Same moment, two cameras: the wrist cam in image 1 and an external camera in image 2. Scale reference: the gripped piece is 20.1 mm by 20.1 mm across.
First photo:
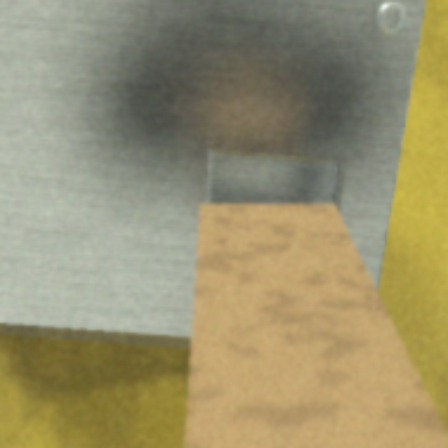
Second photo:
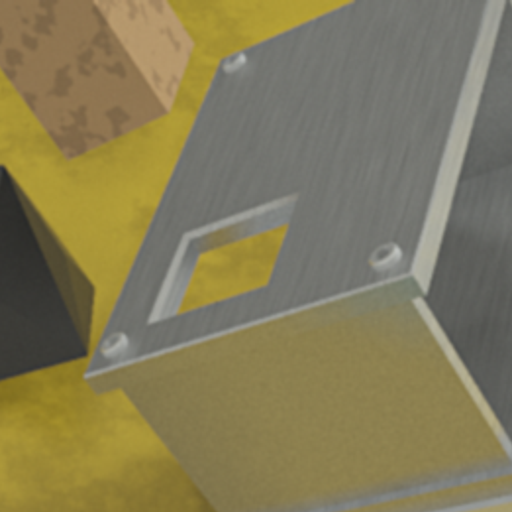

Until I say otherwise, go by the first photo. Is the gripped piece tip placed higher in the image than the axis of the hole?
Yes
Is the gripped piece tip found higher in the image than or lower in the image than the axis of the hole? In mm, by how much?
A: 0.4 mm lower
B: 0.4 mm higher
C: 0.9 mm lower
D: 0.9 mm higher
D
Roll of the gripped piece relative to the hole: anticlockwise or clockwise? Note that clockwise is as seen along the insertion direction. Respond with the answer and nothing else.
Anticlockwise
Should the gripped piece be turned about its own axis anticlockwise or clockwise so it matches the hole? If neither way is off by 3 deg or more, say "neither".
Clockwise
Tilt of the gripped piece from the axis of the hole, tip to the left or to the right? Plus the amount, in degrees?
0 deg
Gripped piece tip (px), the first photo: (265, 269)
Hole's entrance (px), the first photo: (271, 224)
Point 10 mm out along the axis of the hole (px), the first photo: (273, 238)
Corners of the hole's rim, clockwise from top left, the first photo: (213, 154), (341, 165), (324, 289), (204, 280)
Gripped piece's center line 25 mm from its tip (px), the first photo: (274, 324)
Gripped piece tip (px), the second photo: (130, 102)
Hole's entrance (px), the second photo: (223, 258)
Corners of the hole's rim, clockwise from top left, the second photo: (186, 235), (294, 196), (263, 282), (152, 319)
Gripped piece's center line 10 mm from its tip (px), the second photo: (97, 53)
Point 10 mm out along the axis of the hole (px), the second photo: (193, 214)
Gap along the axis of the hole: 32.0 mm
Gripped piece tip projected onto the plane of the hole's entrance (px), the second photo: (230, 247)
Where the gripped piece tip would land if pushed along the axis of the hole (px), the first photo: (257, 220)
